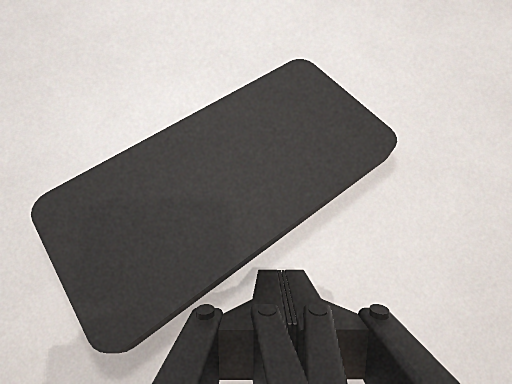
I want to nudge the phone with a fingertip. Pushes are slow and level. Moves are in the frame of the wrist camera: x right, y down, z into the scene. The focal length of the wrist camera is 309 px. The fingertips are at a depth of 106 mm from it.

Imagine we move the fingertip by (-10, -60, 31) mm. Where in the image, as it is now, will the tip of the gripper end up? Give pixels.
(253, 130)

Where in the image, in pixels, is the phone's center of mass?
(227, 175)

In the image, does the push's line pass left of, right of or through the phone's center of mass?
Right of it

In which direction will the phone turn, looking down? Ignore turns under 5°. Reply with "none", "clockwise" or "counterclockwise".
counterclockwise
